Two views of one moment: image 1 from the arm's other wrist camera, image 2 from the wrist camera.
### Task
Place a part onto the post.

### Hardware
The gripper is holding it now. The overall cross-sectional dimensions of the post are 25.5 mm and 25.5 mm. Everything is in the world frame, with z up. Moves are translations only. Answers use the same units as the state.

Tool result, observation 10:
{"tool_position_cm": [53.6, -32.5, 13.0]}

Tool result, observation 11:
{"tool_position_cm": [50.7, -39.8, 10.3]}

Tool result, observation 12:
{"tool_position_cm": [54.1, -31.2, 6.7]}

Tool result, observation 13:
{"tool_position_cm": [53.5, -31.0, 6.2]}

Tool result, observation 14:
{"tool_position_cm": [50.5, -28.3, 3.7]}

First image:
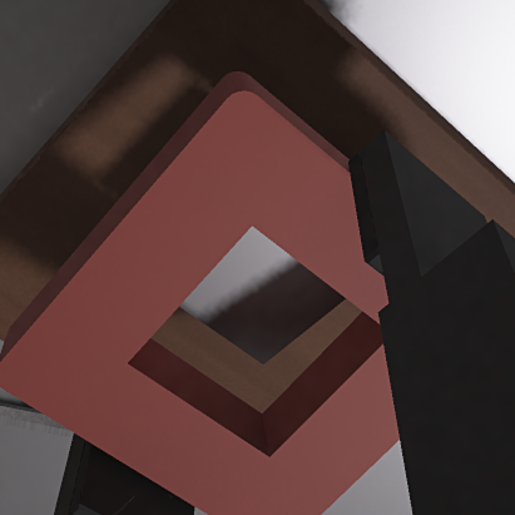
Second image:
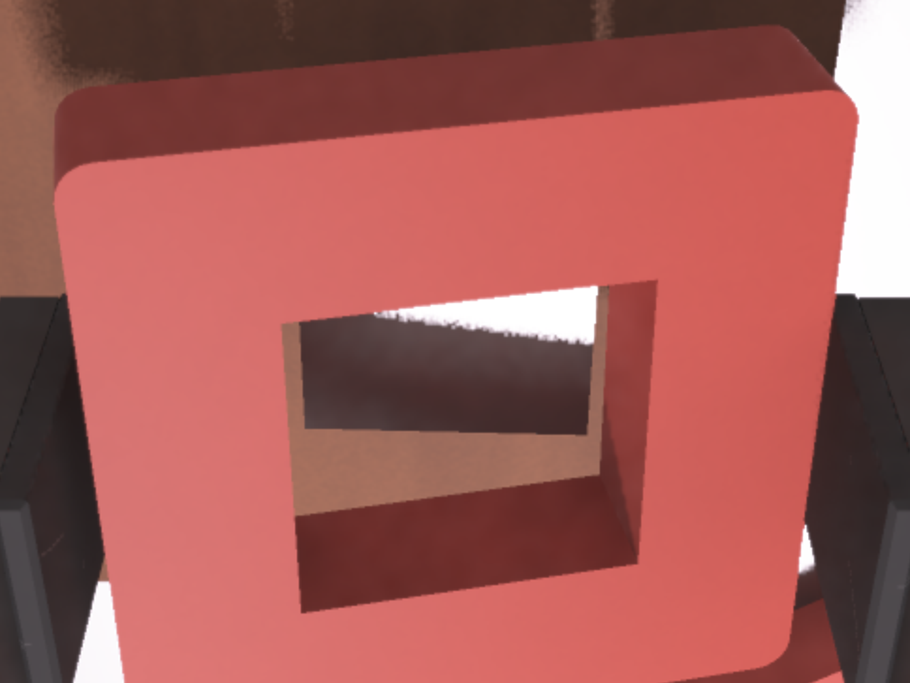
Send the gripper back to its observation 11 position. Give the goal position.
[50.7, -39.8, 10.3]
